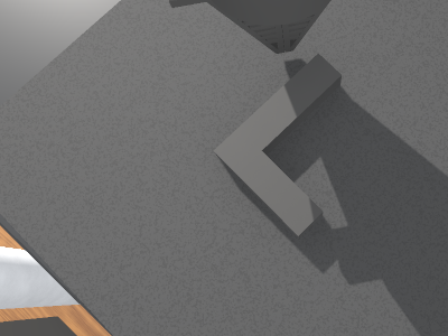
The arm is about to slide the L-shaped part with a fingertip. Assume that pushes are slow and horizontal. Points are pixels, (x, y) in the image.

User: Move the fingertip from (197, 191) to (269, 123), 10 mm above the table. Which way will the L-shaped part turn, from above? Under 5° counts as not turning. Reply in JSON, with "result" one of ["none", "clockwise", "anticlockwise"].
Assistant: {"result": "clockwise"}
